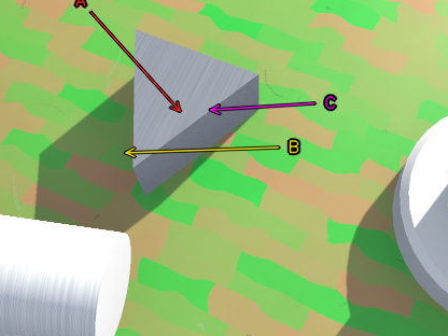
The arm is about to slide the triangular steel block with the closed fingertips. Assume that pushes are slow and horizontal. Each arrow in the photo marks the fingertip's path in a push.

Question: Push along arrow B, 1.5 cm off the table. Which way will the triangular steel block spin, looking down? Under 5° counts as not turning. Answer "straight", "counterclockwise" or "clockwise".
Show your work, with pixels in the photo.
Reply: The push goes from (278, 147) to (126, 152).
In the photo, it goes mostly left.
The center of mass is at (180, 105).
The push's line passes below the center of mass.
Pushing left, below the center of mass, turns it clockwise.
Answer: clockwise
